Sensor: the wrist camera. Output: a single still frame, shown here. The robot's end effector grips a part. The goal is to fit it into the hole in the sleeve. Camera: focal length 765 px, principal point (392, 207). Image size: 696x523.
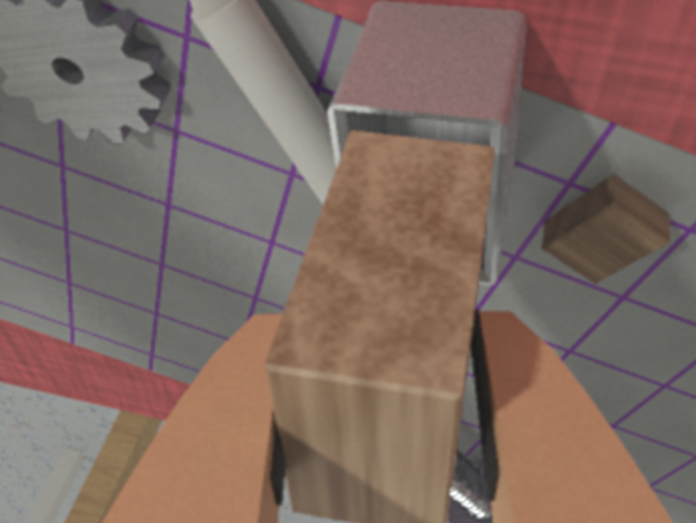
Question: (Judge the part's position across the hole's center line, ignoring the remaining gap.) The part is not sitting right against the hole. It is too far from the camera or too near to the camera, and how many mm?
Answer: Too near to the camera, by 4.4 mm.

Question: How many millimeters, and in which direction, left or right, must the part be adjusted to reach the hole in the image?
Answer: 0.9 mm, left

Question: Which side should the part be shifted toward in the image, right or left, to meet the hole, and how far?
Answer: Left, 0.9 mm

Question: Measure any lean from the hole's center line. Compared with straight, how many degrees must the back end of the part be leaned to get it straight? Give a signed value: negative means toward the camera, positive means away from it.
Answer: +5°

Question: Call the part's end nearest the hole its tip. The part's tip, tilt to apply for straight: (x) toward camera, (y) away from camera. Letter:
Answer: x

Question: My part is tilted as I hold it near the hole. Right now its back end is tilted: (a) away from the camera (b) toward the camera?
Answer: b

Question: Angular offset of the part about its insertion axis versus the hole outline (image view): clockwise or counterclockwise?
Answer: clockwise

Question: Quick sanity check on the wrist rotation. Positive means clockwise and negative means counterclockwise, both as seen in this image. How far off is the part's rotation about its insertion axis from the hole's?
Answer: 2°

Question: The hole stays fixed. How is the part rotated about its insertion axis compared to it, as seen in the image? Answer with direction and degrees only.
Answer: clockwise 2 degrees
